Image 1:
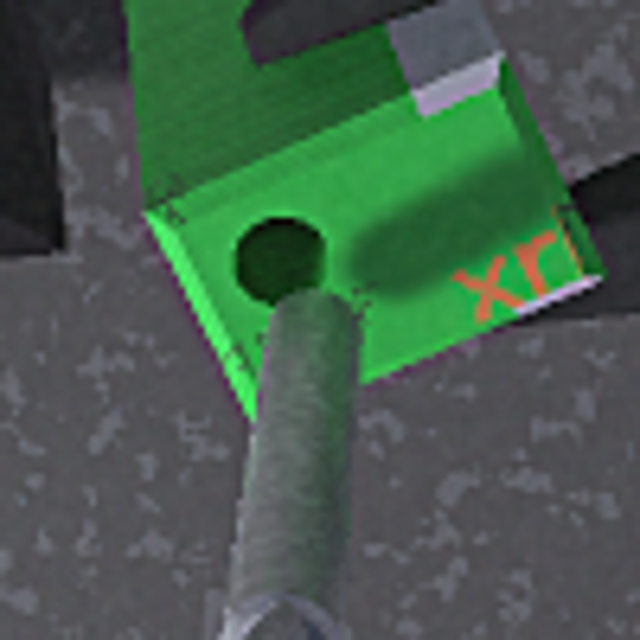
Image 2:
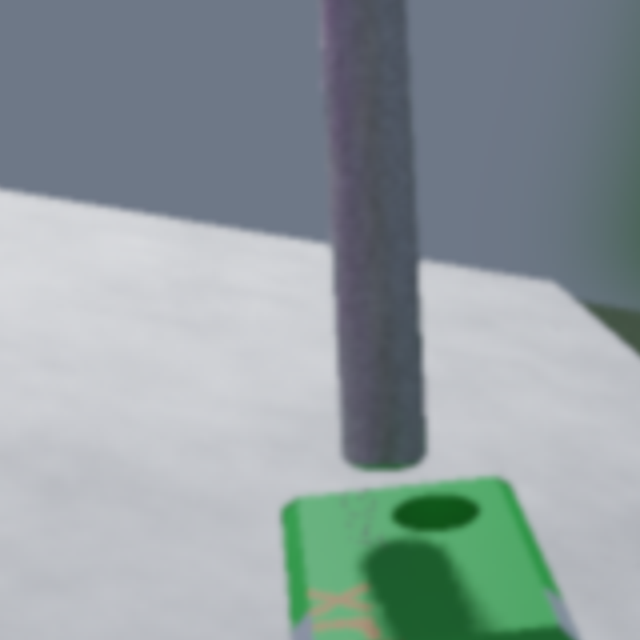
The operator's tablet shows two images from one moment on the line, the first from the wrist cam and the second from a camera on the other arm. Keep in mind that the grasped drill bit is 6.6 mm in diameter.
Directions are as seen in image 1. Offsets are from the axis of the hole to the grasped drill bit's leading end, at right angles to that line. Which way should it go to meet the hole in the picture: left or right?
Left

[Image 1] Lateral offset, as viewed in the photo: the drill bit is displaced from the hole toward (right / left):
Right
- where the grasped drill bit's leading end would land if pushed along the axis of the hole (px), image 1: (309, 301)
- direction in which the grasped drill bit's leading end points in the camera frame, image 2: [0.05, 1.00, -0.02]
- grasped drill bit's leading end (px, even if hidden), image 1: (315, 329)
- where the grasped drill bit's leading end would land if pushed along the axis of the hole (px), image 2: (390, 520)
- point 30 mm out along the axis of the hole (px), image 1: (326, 474)
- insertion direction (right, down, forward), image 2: [0.09, 0.99, 0.12]
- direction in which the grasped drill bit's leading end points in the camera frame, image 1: [0.15, -0.25, 0.95]
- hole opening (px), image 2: (435, 512)
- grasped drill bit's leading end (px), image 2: (385, 463)
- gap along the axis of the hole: 4 mm

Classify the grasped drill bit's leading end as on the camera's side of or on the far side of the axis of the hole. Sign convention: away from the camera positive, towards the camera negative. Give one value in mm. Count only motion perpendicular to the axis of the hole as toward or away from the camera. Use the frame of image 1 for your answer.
3

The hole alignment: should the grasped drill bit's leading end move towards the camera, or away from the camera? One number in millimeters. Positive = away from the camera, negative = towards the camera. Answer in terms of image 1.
-3
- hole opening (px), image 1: (281, 262)
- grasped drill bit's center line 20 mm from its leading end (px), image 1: (299, 477)

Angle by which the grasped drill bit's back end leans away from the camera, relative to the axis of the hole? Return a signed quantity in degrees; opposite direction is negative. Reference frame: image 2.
8
